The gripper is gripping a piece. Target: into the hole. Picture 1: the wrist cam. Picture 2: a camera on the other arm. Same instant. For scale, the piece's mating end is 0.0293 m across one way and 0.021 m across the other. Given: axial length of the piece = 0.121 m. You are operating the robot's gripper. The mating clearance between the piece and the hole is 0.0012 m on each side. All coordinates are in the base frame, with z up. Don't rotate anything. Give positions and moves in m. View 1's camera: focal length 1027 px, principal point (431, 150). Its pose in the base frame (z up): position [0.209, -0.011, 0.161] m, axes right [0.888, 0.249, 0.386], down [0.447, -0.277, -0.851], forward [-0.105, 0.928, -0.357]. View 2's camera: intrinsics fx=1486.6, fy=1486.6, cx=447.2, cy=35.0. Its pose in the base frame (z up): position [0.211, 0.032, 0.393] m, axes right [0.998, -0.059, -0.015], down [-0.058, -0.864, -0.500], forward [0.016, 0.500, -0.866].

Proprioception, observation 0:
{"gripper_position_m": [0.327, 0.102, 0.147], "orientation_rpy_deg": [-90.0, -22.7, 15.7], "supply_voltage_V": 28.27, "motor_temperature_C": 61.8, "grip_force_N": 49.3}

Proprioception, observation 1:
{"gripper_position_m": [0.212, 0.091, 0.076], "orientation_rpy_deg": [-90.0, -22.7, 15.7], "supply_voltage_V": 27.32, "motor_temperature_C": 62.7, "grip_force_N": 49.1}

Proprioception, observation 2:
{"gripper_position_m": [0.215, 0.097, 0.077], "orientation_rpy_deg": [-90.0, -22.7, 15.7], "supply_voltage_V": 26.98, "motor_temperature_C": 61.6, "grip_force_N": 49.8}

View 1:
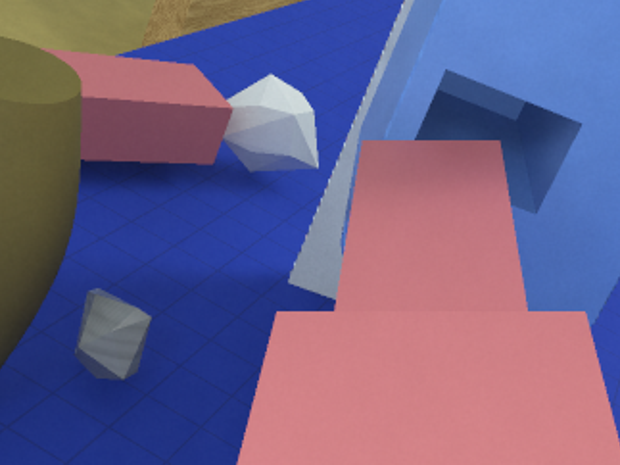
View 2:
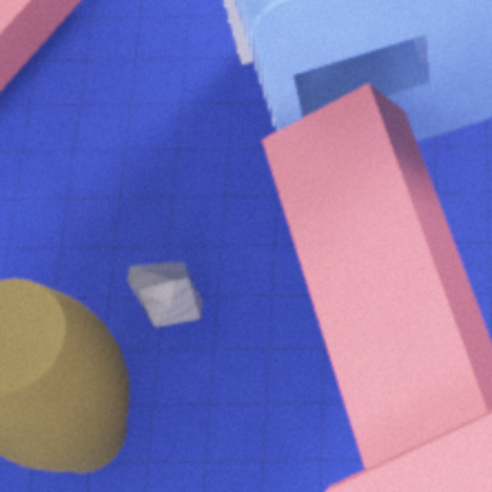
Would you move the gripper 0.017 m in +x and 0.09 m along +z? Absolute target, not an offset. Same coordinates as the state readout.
[0.232, 0.097, 0.167]
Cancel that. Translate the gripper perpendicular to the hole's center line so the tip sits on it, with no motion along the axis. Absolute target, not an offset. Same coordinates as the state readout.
[0.224, 0.099, 0.090]
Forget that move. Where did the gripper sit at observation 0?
[0.327, 0.102, 0.147]
